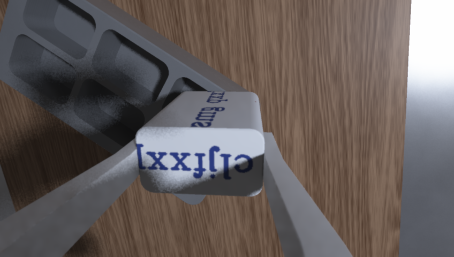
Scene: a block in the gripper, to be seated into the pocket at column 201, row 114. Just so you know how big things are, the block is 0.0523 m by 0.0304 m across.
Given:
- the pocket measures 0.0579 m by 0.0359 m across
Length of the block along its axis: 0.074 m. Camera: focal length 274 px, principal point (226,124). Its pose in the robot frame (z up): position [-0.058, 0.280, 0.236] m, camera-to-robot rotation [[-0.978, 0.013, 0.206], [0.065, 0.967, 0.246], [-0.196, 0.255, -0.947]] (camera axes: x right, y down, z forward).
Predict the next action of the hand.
Tilt the block's rear end 7 degrees to the left and 3 degrees toward the top of the picture, pivoting on its leading end. Roll it 31 degrees clockwise, as seen from its rear end. Shift the block 16.5 mm to the left and 4.9 mm toward the bottom of the picture. Then push it straight in.

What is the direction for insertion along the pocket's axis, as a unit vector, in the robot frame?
[0.00, 0.00, -1.00]

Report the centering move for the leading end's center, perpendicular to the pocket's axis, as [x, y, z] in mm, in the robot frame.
[16.8, 3.8, 0.0]

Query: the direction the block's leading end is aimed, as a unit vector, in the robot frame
[0.11, -0.06, -0.99]

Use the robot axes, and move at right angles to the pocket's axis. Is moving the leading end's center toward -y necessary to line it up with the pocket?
no
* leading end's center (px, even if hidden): (218,113)
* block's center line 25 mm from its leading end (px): (214,125)
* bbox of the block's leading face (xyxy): [179, 91, 258, 135]
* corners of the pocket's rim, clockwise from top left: (179,72), (247,116), (222,155), (158,113)
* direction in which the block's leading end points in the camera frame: [0.08, -0.31, 0.95]
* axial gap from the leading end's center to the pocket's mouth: 15.3 mm
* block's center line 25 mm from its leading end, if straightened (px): (209,123)
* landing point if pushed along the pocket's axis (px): (223,109)
